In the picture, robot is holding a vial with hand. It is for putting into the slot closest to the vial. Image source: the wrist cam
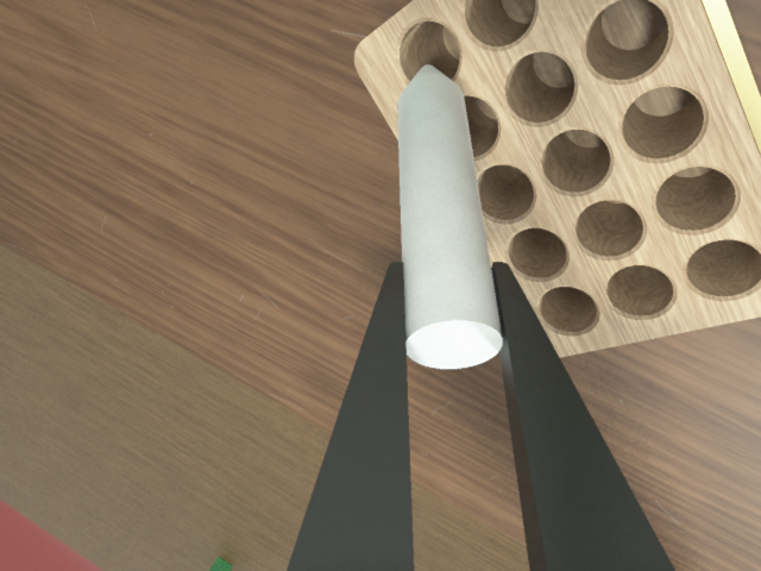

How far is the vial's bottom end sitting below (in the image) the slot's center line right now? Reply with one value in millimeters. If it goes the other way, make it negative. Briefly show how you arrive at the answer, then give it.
Tip at (427, 72), slot at (427, 57)
Gap along the axis ≈ 3.3 mm
Pushed straight in, it lands at (430, 70)
Its miss has a component of 12.2 px down in the image
Scale that way ≈ 2.8 px/mm
Offset = 12.2 / 2.8 = 4.4 mm
=> +4.4
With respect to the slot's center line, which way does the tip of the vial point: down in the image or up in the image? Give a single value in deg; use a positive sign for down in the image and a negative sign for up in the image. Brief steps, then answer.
Tip at (427, 72)
50 mm back along its center line: (435, 160)
If it were straight, that would be at (370, 109)
The difference has a component of 49.3 px down in the image
At about 3.14 px/mm, that's 49.3 / 3.14 = 15.7 mm
Its back end leans asin(15.7 / 50) = 18° that way, so its tip points up in the image
=> -18
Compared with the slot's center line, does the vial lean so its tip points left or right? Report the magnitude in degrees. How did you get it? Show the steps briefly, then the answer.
Tip at (427, 72)
50 mm back along its center line: (435, 160)
If it were straight, that would be at (370, 109)
The difference has a component of 59.2 px right
At about 2.99 px/mm, that's 59.2 / 2.99 = 19.8 mm
Its back end leans asin(19.8 / 50) = 23° that way, so its tip points left
=> 23° left
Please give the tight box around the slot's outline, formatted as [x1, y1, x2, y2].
[397, 21, 458, 90]
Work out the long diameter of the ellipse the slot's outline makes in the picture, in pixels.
69
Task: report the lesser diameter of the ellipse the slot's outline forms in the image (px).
60
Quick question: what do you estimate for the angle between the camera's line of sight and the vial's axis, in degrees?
32
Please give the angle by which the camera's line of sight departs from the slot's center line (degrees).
23
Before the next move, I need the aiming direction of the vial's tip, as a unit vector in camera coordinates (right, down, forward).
[0.00, -0.81, 0.59]
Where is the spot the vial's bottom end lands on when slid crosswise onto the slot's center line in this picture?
(424, 59)
